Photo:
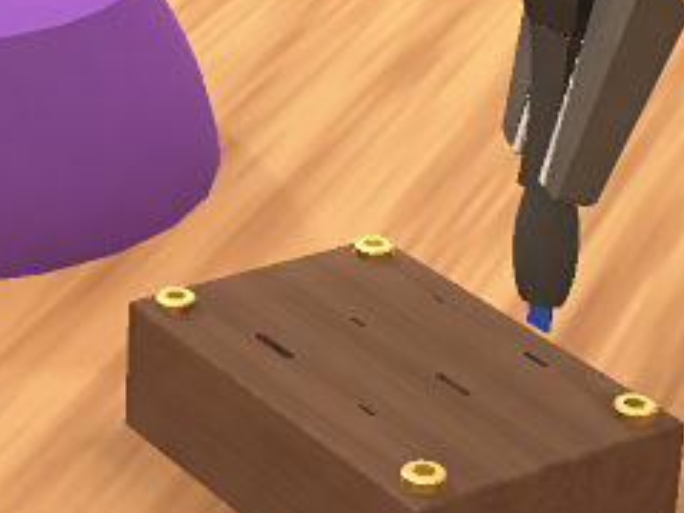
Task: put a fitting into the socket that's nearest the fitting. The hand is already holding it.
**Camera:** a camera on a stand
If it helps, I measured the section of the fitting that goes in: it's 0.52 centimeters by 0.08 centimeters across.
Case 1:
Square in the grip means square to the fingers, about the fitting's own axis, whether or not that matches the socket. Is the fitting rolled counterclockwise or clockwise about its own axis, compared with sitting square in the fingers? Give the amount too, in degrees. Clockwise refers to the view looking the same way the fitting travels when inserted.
Can't tell exactly from this view: somewhere between 16.0 degrees counterclockwise and 56.0 degrees counterclockwise. A closer look or another angle would help.
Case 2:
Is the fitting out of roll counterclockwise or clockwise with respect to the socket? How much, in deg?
Can't tell exactly from this view: probably between 7.0 degrees clockwise and 33.0 degrees counterclockwise. I'd look again from closer, or from another side.
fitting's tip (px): (538, 327)
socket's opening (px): (535, 359)
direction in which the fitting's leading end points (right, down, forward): [-0.02, 0.94, 0.33]
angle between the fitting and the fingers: 12.8 degrees
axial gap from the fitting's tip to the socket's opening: 6 mm
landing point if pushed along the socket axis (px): (535, 359)
